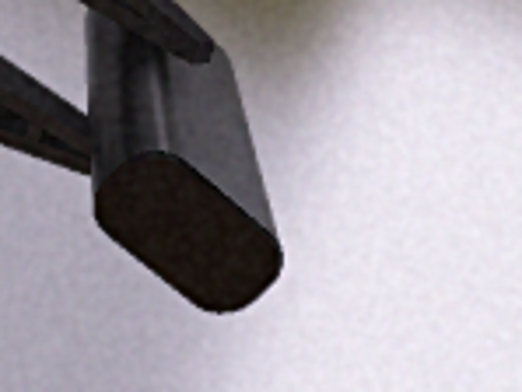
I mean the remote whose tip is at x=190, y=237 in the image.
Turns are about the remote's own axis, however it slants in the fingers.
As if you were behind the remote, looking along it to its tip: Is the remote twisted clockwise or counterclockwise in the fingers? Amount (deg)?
28.3° counterclockwise
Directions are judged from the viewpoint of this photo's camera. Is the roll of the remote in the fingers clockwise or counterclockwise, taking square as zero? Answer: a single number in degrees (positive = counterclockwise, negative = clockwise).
-28.3
